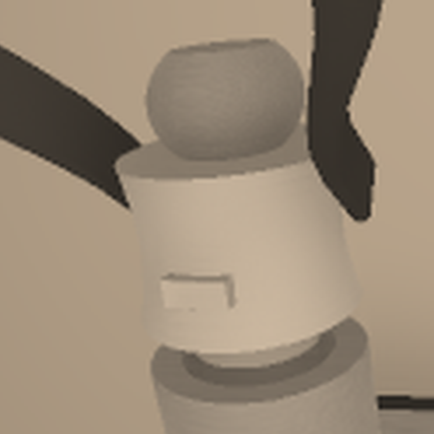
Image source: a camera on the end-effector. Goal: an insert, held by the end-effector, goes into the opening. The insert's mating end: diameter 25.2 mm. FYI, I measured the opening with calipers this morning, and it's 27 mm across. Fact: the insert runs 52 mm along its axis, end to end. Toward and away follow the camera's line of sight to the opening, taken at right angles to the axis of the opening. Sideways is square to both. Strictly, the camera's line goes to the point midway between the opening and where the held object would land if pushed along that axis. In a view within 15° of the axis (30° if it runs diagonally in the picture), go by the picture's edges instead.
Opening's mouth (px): (258, 348)
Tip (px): (257, 337)
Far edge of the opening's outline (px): (253, 319)
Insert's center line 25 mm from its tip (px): (237, 205)
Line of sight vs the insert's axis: 66°
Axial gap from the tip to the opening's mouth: 2.3 mm
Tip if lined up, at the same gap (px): (256, 336)
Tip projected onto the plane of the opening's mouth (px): (259, 349)
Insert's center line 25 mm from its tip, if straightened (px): (238, 205)
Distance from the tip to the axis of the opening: 0.4 mm
